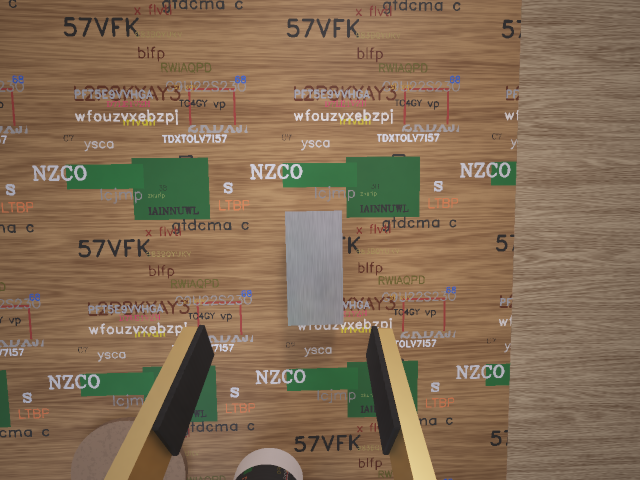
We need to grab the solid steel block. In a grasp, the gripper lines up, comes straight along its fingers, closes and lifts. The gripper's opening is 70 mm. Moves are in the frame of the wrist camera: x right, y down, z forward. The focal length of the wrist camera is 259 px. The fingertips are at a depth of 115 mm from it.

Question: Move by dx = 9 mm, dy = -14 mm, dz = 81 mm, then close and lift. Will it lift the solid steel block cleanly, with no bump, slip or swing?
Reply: Yes.

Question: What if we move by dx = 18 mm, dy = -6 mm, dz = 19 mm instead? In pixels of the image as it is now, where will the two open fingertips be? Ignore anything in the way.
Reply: [260, 314] and [396, 315]

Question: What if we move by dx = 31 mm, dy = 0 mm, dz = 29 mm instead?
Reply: [288, 319] and [414, 320]
